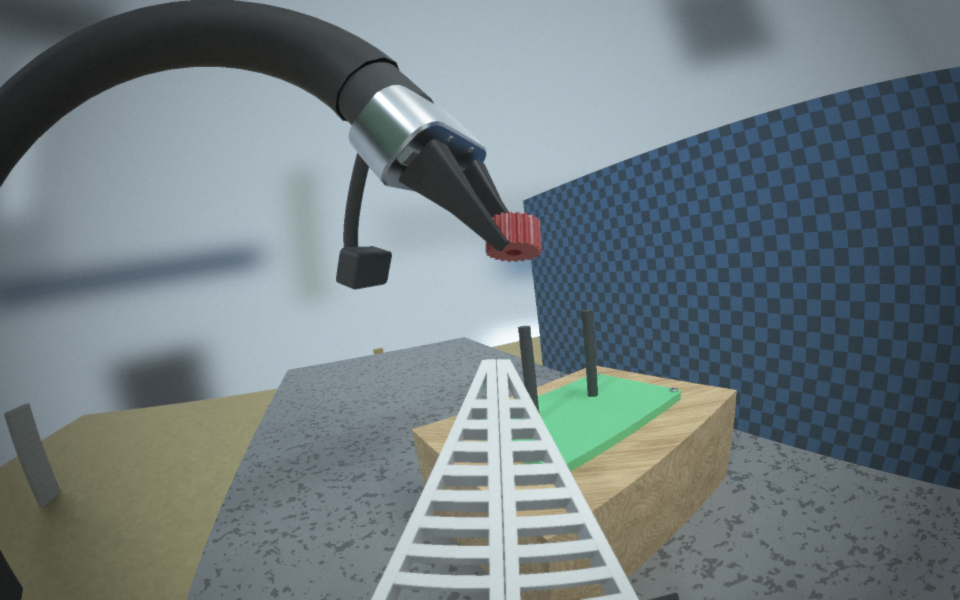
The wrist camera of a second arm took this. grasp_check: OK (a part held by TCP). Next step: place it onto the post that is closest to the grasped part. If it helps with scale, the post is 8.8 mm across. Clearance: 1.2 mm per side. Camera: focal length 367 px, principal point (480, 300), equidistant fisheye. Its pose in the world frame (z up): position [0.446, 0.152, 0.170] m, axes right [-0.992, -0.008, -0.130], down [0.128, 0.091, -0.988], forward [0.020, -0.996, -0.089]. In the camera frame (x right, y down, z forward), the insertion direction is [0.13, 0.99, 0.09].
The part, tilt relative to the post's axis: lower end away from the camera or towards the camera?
Towards
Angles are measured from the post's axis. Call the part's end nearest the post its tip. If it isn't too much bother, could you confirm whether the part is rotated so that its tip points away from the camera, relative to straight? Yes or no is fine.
No
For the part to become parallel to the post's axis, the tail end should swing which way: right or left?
Left
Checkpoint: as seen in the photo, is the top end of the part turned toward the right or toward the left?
right
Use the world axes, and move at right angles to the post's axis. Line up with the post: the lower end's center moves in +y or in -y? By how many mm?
Unclear from this view: somewhere between 11.0 mm -y and 4.0 mm +y. I'd look again from closer, or from another side.
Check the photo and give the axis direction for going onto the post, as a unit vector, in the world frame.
[0.00, 0.00, -1.00]
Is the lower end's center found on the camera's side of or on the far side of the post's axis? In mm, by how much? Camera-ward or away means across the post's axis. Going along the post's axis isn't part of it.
Can't tell exactly from this view: somewhere between 3.0 mm to the camera's side and 13.0 mm to the far side. A closer look or another angle would help.
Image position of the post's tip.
(524, 326)
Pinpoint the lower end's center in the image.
(513, 252)
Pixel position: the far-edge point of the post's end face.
(523, 325)
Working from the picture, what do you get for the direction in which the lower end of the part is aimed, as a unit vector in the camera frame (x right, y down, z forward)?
[0.00, 0.97, -0.24]
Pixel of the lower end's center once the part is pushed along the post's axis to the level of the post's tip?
(522, 326)
